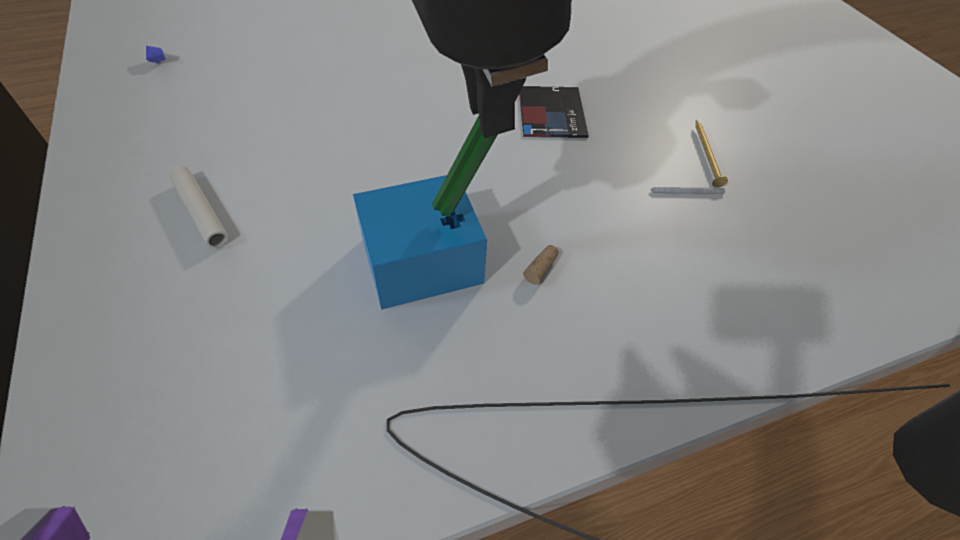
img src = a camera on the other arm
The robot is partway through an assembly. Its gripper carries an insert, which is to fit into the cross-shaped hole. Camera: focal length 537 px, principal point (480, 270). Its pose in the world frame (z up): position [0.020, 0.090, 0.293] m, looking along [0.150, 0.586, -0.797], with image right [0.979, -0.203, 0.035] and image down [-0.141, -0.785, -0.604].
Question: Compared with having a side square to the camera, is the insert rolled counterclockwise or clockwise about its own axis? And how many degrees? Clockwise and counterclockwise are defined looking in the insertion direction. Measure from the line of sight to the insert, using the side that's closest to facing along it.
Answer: Counterclockwise, 34 degrees
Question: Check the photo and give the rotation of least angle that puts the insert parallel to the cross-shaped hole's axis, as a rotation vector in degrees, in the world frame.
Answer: [3, -25, 0]
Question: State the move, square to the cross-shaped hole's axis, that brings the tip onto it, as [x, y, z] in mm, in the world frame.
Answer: [6.4, -0.9, 0.0]
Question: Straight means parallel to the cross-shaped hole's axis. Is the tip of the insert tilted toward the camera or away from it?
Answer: toward
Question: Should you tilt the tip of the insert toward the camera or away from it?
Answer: away
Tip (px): (441, 209)
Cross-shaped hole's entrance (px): (452, 219)
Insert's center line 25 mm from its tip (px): (459, 178)
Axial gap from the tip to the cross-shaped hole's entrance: 9.5 mm
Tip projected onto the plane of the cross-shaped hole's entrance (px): (442, 220)
